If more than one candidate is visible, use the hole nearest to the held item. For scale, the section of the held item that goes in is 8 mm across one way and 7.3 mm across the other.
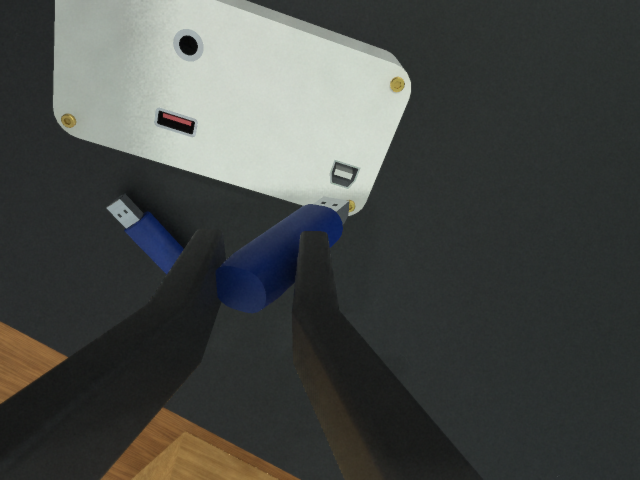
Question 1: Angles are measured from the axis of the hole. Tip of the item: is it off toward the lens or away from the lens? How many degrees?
Away from the lens, 9°
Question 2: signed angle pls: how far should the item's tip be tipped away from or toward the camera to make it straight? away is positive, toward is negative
-9°
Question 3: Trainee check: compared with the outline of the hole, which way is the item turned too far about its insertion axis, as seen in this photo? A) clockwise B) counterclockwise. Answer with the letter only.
B
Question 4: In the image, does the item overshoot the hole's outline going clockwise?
No.
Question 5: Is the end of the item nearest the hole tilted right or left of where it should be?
right
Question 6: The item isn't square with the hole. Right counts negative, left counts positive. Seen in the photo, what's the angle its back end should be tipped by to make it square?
-22°
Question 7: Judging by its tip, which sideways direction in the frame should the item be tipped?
Left
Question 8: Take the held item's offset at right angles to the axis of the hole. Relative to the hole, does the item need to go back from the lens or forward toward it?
Back from the lens, 2.7 mm.
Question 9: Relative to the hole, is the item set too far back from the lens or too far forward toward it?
Too far forward toward the lens, 2.7 mm.
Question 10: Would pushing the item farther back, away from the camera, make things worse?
No
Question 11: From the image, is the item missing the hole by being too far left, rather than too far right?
Yes
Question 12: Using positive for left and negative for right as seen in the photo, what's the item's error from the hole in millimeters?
+2.6 mm
